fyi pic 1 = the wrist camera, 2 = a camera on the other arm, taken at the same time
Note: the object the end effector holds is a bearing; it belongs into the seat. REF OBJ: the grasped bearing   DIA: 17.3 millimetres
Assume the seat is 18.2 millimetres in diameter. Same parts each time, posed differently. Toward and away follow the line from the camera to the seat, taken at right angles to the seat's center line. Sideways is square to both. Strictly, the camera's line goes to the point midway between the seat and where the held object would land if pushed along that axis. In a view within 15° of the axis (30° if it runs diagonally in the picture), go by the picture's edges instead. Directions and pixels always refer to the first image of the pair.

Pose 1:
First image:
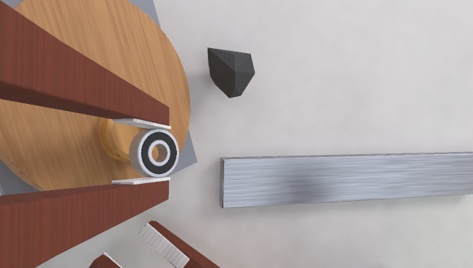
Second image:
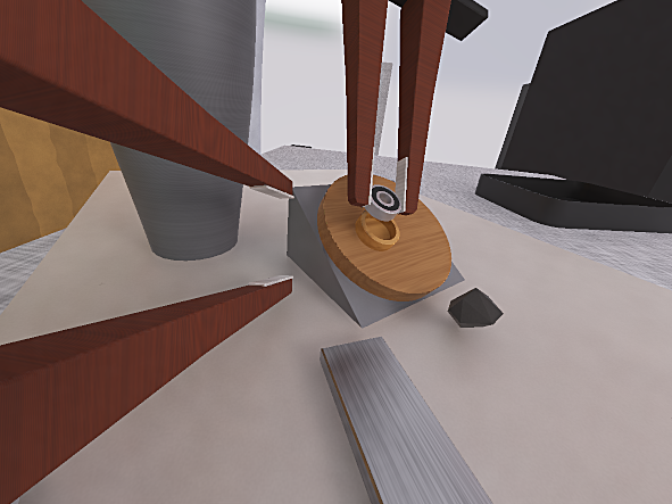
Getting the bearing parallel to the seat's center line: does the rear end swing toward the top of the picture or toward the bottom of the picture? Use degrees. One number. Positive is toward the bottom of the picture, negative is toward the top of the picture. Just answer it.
-1
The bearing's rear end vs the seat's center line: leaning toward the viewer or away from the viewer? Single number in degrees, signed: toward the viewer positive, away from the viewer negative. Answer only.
0
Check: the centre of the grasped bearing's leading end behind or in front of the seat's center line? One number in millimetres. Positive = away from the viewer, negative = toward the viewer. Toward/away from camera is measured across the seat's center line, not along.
-1.3
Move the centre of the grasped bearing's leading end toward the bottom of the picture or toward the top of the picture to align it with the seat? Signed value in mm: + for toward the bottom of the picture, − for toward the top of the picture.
-8.3
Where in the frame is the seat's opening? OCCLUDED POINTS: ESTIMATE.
[134, 131]
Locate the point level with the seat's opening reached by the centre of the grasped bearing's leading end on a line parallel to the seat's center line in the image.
[132, 153]

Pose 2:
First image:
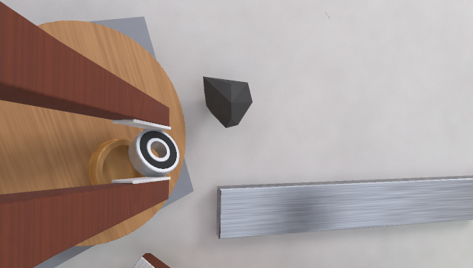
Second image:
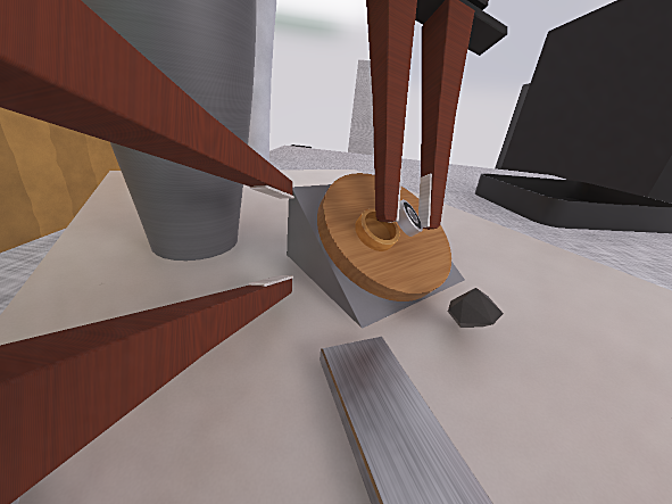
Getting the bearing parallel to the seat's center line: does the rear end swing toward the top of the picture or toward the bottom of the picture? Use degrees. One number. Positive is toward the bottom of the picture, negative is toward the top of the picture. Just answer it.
24
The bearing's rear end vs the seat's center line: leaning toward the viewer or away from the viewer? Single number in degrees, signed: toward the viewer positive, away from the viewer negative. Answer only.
2
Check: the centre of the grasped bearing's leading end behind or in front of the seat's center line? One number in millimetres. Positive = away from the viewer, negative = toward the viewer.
4.1
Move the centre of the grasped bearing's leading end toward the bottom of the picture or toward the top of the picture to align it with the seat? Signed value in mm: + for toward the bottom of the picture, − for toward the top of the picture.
4.9
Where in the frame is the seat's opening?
[125, 169]
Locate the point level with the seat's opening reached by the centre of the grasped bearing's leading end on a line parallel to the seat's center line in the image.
[135, 156]

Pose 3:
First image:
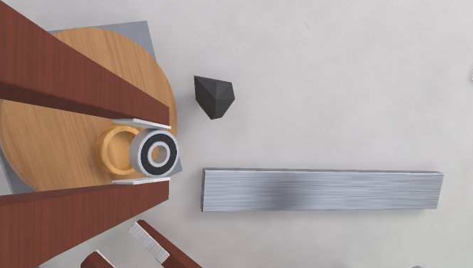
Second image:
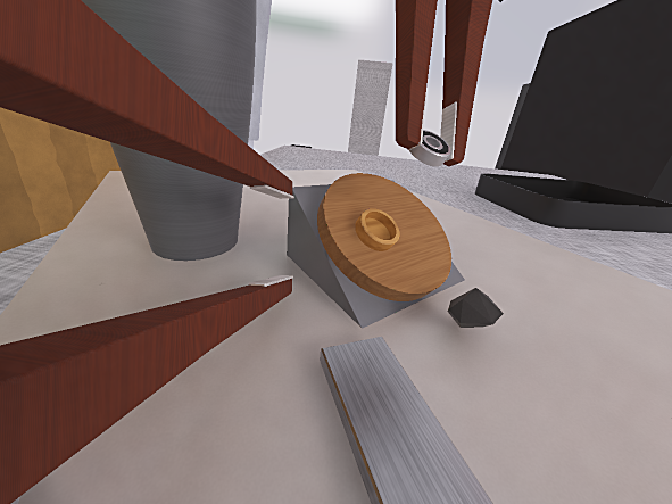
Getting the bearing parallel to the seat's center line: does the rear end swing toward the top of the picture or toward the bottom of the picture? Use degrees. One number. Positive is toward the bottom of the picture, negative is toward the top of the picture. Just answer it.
-5
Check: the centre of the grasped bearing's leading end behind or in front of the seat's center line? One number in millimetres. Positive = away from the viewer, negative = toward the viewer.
-11.1
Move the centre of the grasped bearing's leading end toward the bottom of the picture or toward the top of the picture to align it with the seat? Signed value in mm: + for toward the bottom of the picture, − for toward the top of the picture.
0.9
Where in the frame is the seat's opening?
[125, 150]
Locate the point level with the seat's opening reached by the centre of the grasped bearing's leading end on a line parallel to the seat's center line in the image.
[102, 145]

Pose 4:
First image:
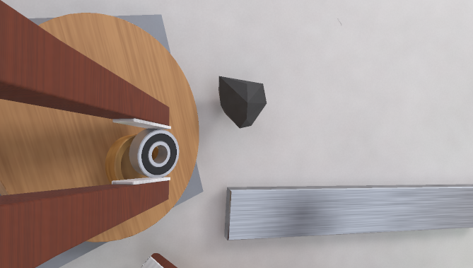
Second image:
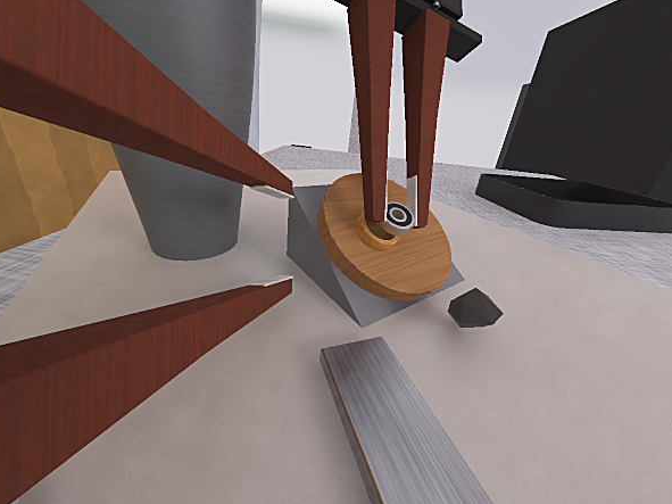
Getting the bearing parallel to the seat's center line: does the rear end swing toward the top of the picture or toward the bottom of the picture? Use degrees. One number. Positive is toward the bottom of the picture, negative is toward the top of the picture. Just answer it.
-9
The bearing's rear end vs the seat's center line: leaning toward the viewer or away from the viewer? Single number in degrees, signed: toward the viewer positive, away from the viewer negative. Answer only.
1
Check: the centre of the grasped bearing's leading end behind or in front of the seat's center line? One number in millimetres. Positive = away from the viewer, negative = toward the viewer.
0.3
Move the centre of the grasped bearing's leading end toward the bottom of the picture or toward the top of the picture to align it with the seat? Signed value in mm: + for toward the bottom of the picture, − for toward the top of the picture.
4.7
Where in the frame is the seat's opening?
[143, 165]
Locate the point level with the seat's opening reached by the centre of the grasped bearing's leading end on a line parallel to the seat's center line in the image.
[143, 152]

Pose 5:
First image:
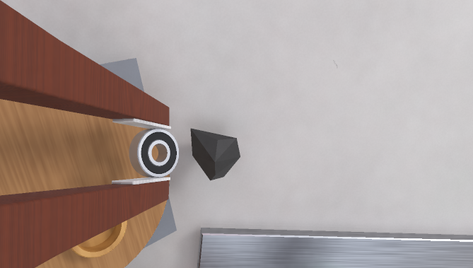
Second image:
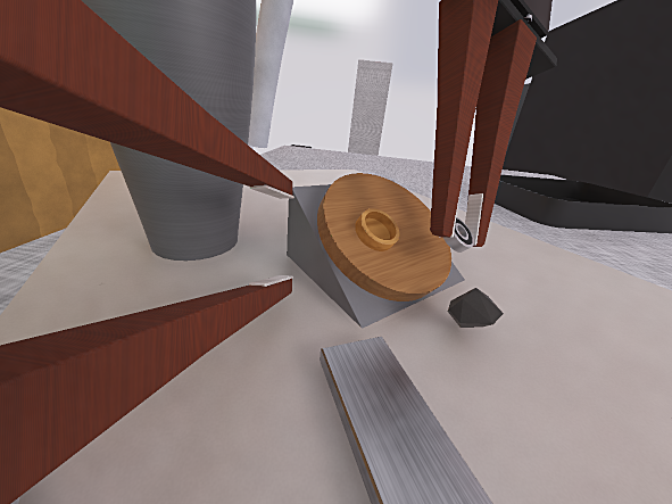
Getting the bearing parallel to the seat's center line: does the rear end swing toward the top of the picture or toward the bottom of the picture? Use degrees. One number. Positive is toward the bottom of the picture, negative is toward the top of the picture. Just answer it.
9
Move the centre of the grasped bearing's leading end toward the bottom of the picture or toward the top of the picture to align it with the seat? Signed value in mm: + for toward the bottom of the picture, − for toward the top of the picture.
32.3
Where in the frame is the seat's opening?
[98, 228]
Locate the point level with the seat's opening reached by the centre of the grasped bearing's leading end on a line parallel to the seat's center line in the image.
[133, 148]
